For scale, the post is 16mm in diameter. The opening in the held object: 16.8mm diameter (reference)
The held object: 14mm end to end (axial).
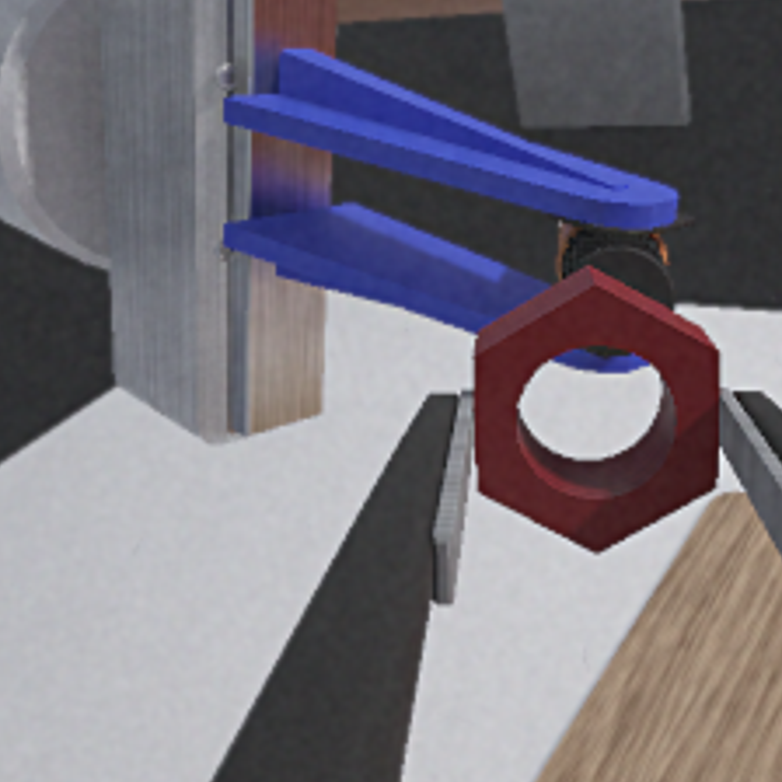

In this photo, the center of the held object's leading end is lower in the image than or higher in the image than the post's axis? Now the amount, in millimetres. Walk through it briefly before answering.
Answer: Leading end at [588, 390], post at [618, 302]
Gap along the axis ≈ 25.1 mm
Pushed straight on, it lands at [586, 338]
Its miss has a component of 36.0 px toward the bottom of the picture
Scale that way ≈ 7.14 px/mm
Offset = 36.0 / 7.14 = 5.0 mm
=> 5.0 mm lower
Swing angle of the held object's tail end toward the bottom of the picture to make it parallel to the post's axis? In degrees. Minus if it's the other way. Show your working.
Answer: Leading end at [588, 390]
10 mm back along its center line: [594, 414]
If it were straight, that would be at [589, 417]
The difference has a component of 3.2 px toward the top of the picture
At about 8.81 px/mm, that's 3.2 / 8.81 = 0.4 mm
Its tail end leans asin(0.4 / 10) = 2° that way, so its leading end points toward the bottom of the picture
=> 2
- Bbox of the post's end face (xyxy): [565, 250, 672, 354]
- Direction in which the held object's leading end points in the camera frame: [0.04, -0.24, 0.97]
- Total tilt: 3 deg
